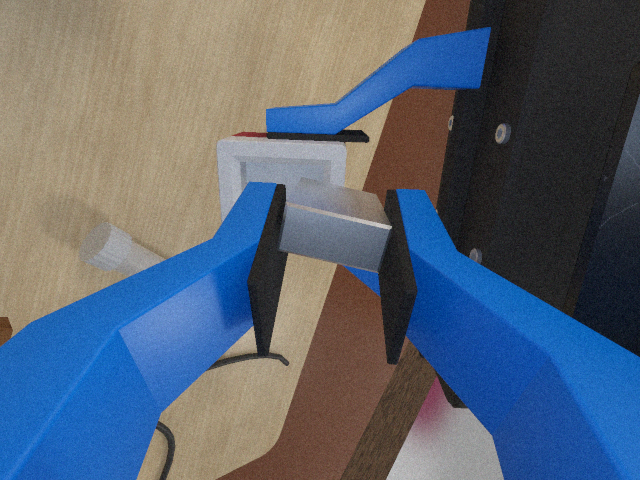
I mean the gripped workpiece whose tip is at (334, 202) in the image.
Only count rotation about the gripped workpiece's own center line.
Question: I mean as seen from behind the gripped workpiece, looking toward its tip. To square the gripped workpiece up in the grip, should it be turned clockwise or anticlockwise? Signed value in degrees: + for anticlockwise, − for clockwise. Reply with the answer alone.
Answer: 10

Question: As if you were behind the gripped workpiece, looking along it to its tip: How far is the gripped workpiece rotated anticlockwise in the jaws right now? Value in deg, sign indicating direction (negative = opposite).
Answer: -10

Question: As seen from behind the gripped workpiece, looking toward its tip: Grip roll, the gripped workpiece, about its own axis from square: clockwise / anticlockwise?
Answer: Clockwise
